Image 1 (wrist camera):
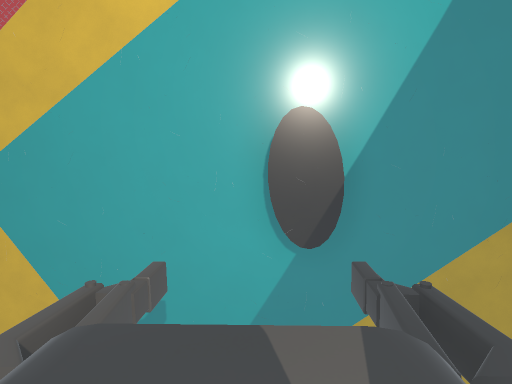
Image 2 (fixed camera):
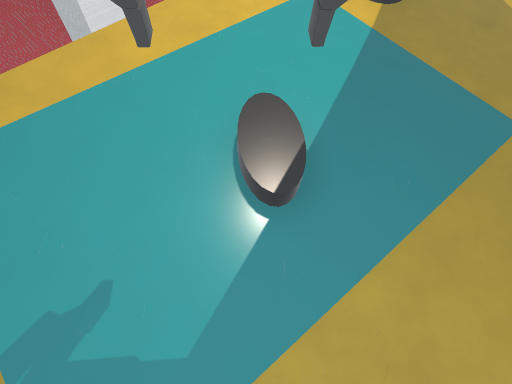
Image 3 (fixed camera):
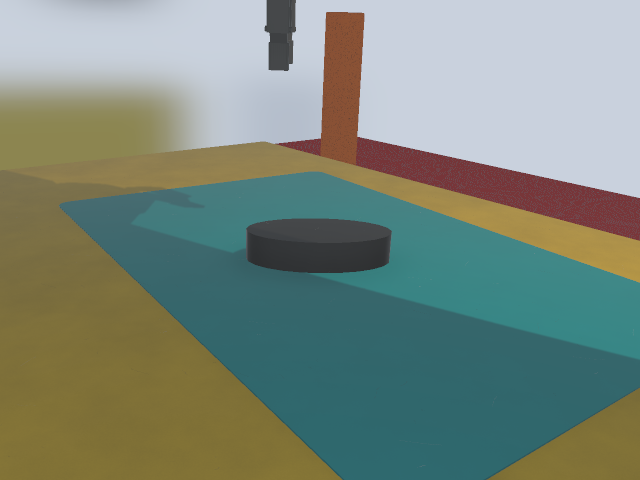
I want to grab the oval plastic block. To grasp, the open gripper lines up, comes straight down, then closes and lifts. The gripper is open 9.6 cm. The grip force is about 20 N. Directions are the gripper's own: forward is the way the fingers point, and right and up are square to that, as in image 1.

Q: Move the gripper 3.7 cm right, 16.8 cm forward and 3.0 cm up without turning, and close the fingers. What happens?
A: It's held firmly, and lifts cleanly.
